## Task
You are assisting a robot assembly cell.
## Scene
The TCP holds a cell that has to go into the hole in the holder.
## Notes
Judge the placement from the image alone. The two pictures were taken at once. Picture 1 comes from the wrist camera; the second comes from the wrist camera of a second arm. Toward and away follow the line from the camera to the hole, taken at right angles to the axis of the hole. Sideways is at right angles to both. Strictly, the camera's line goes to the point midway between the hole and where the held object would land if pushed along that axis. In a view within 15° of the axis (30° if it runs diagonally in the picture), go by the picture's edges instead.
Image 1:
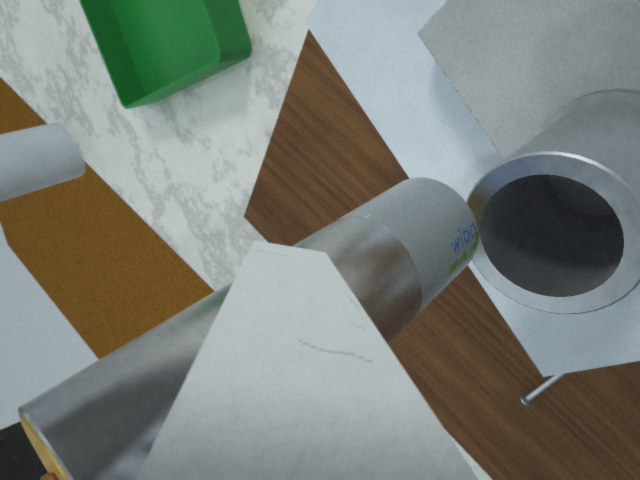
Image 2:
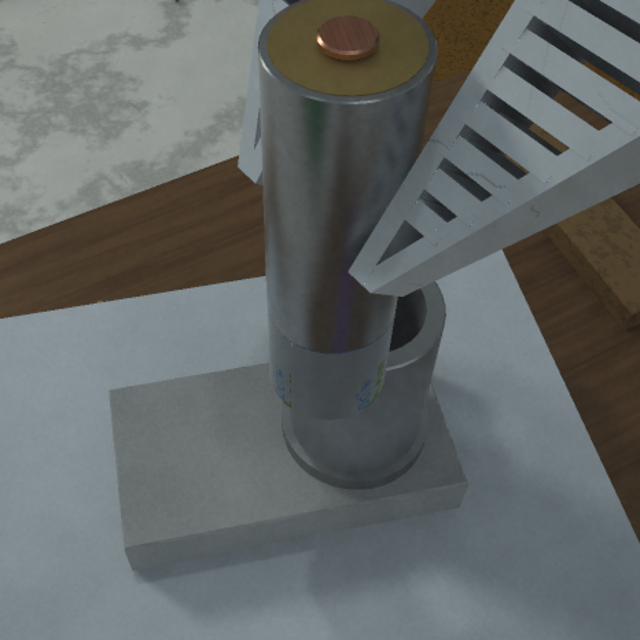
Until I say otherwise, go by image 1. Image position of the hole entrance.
(544, 238)

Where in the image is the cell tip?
(427, 227)

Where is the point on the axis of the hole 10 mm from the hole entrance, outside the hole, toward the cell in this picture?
(525, 262)

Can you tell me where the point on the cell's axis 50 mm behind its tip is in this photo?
(232, 377)

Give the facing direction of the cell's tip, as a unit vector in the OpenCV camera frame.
[0.65, -0.40, 0.65]

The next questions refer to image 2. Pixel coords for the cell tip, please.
(326, 370)

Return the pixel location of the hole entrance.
(367, 305)

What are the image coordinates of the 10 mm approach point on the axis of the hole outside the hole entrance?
(371, 273)

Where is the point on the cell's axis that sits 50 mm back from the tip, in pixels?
(339, 168)

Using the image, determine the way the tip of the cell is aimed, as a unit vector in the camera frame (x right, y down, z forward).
[0.01, 0.59, 0.81]

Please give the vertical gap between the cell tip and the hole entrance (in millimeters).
5 mm

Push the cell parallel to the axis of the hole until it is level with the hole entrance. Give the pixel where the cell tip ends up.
(326, 384)

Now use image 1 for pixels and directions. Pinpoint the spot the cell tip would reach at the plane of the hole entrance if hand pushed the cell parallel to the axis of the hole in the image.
(438, 219)

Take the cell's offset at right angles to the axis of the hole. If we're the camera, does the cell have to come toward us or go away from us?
toward us

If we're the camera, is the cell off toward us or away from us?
away from us
